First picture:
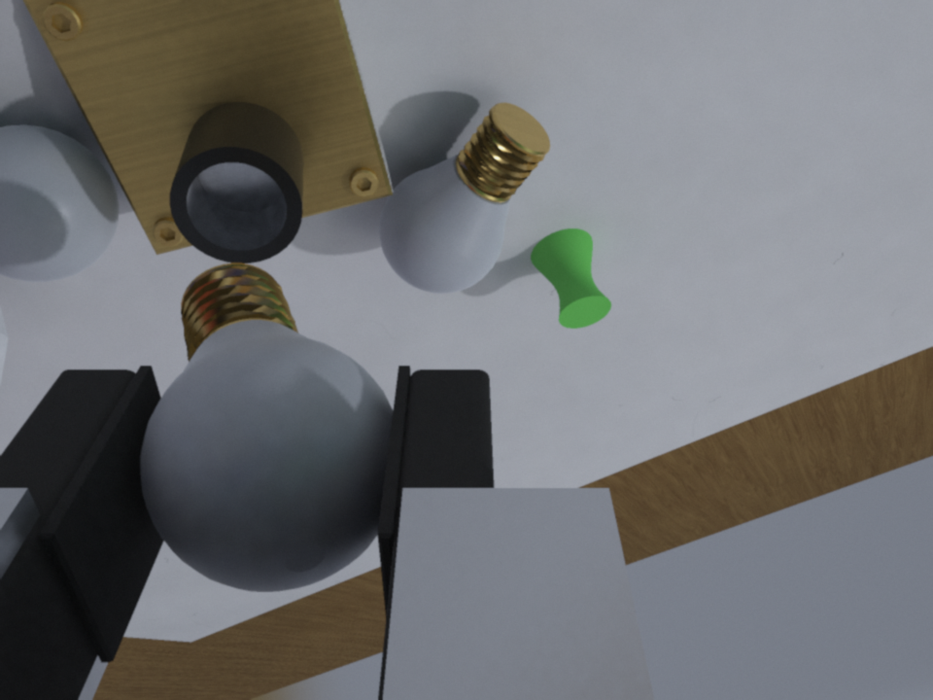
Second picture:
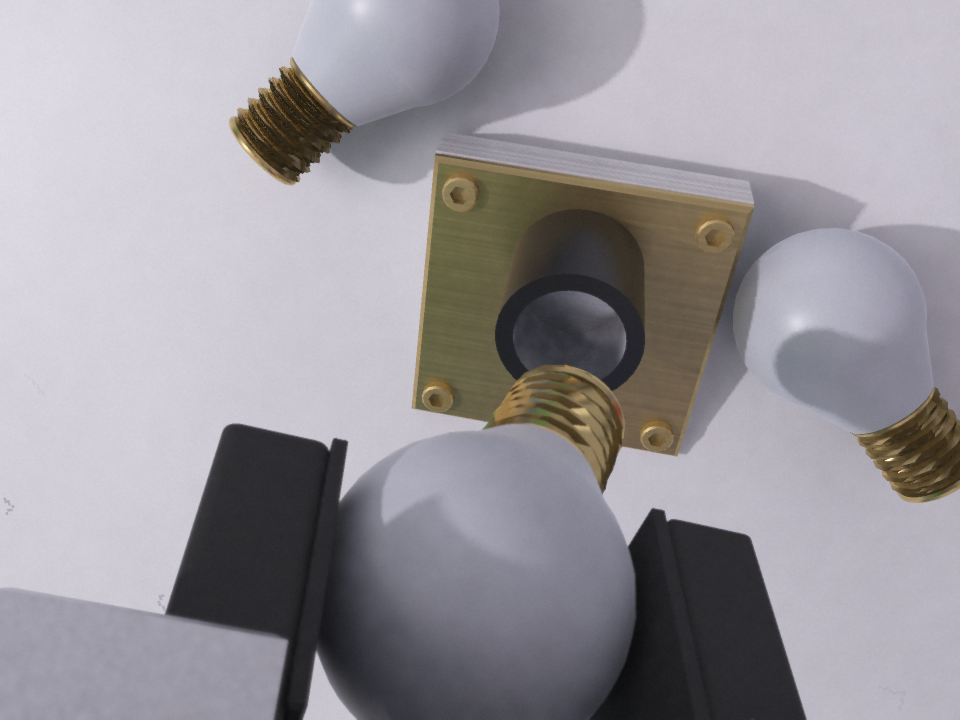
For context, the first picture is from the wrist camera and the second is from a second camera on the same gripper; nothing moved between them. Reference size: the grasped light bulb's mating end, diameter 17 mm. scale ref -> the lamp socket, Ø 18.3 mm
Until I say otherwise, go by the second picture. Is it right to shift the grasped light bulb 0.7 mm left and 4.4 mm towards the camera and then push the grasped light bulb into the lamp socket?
Not yet. That move goes the wrong way. Swing the grasped light bulb's rear end 12° right and 6° away from the camera, pivoting on its leading end. Move the grasped light bulb 0.7 mm left and 4.4 mm away from the camera. Then slide it straight in.
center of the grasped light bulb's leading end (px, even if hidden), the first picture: [232, 304]
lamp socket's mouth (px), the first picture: [237, 208]
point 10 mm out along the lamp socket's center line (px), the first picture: [233, 233]
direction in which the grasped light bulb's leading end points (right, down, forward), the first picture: [-0.38, -0.59, 0.71]
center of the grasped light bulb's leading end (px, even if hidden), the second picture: [565, 417]
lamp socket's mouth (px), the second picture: [569, 340]
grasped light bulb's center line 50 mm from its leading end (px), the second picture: [422, 686]
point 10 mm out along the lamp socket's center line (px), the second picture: [565, 374]
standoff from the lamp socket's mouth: 26.7 mm
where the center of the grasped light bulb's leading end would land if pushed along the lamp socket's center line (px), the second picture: [576, 317]
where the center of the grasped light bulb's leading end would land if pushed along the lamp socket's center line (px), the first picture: [244, 229]
